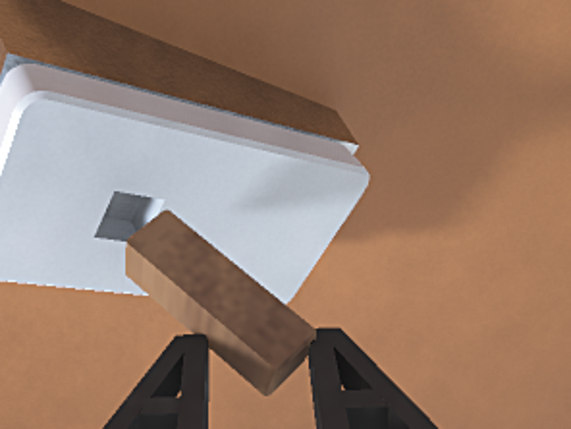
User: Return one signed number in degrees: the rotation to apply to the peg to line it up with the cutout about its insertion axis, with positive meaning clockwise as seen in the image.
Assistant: 30
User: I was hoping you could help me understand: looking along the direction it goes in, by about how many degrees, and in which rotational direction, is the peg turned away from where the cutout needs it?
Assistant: 30° counterclockwise
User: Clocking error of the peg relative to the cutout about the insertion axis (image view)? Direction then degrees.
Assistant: CCW 30 deg
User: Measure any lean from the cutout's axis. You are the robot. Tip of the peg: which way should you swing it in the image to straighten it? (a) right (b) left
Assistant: a
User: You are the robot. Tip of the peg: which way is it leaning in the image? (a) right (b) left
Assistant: b
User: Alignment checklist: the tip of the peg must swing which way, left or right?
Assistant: right
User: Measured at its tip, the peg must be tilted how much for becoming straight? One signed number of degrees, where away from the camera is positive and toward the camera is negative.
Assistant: +21°
